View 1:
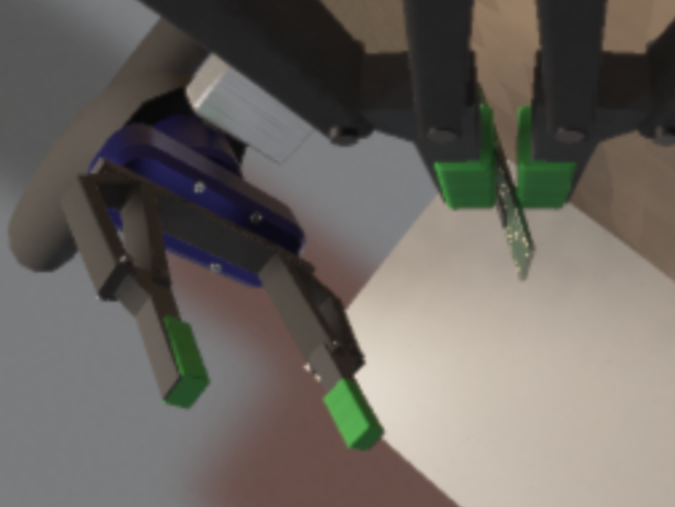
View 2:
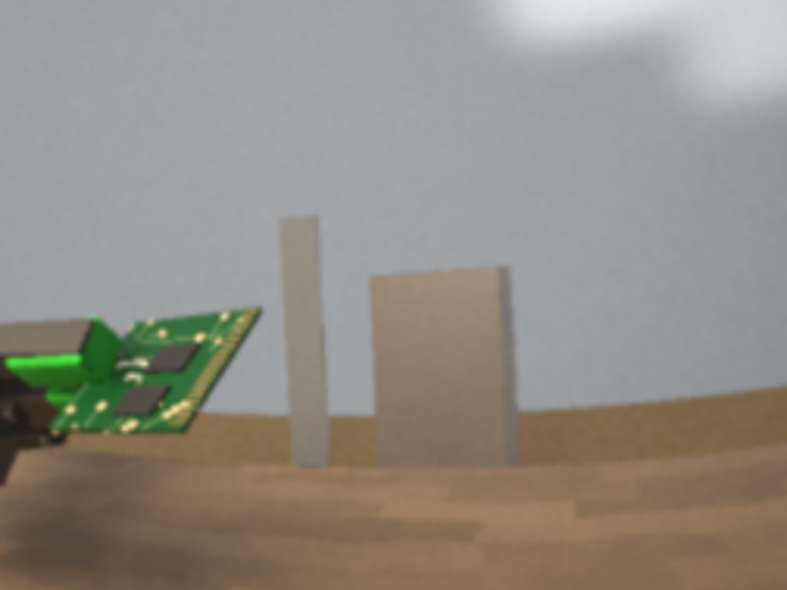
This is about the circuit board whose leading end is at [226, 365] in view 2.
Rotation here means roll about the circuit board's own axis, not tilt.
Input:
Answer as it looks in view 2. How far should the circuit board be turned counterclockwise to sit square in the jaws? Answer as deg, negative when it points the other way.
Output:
17

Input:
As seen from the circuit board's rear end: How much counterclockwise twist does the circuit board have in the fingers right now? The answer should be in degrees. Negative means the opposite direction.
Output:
17

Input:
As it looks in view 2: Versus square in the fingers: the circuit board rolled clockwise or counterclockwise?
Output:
Clockwise

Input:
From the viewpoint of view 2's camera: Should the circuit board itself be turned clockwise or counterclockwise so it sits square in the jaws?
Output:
Counterclockwise
